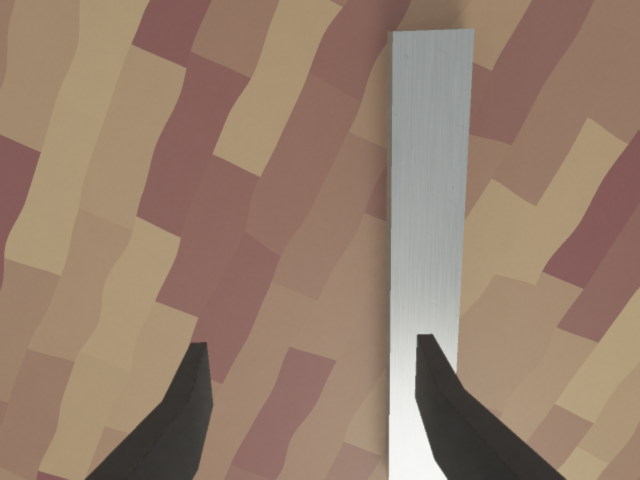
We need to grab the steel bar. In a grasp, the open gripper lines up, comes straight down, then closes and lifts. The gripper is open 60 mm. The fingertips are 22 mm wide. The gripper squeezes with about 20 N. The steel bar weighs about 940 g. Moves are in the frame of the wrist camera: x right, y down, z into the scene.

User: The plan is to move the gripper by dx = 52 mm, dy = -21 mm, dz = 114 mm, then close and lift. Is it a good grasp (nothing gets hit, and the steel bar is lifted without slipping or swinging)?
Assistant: Yes.

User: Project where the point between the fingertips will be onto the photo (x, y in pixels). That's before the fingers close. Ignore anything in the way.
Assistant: (423, 274)

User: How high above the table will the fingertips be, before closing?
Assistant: 5 mm
